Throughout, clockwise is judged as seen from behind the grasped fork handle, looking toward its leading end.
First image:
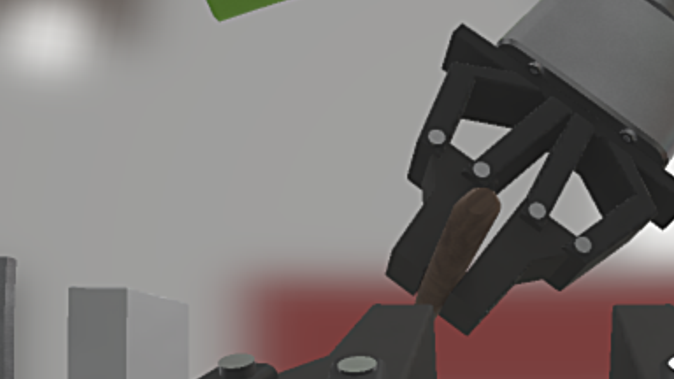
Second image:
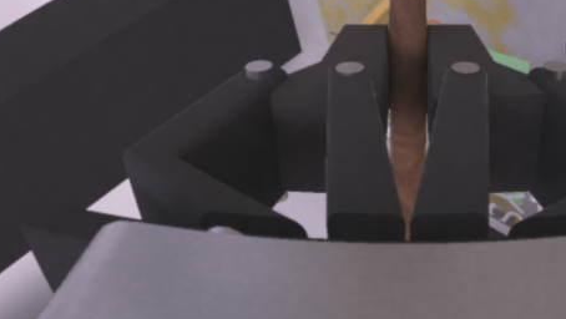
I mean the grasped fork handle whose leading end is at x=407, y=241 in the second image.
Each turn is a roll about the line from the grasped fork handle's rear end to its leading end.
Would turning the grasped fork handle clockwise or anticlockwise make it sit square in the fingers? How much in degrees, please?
9° clockwise
